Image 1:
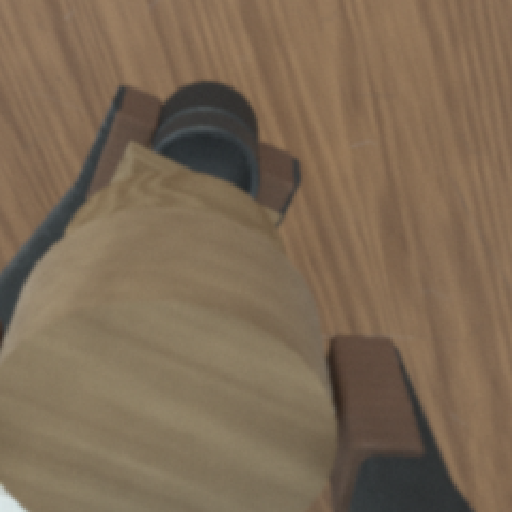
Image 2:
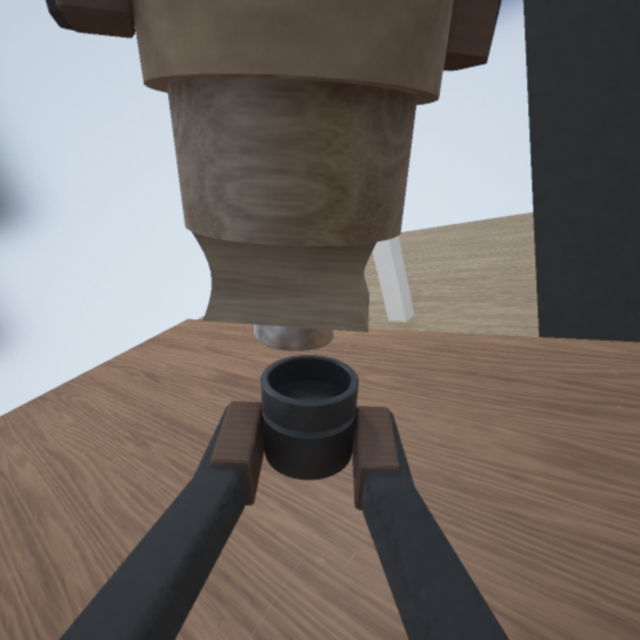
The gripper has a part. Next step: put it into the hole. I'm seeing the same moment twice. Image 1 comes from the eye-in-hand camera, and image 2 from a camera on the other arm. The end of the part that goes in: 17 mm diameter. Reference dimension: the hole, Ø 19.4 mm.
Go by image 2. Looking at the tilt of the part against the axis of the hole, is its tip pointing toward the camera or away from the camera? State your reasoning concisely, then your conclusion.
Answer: Tip at (294, 336)
30 mm back along its center line: (294, 172)
If it were straight, that would be at (294, 173)
The difference has a component of 1.5 px away from the camera
At about 0.74 px/mm, that's 1.5 / 0.74 = 2.0 mm
Its rear end leans asin(2.0 / 30) = 4° that way, so its tip points toward the camera
So: Toward
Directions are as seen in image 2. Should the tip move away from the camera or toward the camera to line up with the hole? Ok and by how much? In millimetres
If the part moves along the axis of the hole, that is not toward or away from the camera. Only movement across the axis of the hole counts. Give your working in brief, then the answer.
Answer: Image 2: tip at (294, 336), hole at (309, 376)
Image 1: tip at (178, 218), hole at (202, 181)
Let g be the gap along the axis, d the offset away from image 2's camera, and s the offset to the right in image 2
s ≈ -3.4 mm
In image 2 it looks 8.5 mm out along the axis: 0.86 g + 0.5 d + 0.01 s = 8.5
In image 1 it looks 7.1 mm out along the axis: 0.48 g - 0.85 d + 0.23 s = 7.1
Solving: g = 11.5 mm, d = -2.8 mm
So: Away, 2.8 mm
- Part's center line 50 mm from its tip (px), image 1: (163, 384)
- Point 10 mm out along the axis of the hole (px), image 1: (200, 207)
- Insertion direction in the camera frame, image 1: [0.06, -0.68, 0.73]
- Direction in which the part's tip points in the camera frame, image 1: [0.04, -0.63, 0.78]
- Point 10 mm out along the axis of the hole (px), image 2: (310, 337)
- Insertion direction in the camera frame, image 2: [-0.04, 0.80, 0.60]
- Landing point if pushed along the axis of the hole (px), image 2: (295, 382)
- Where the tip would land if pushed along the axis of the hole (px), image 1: (182, 188)
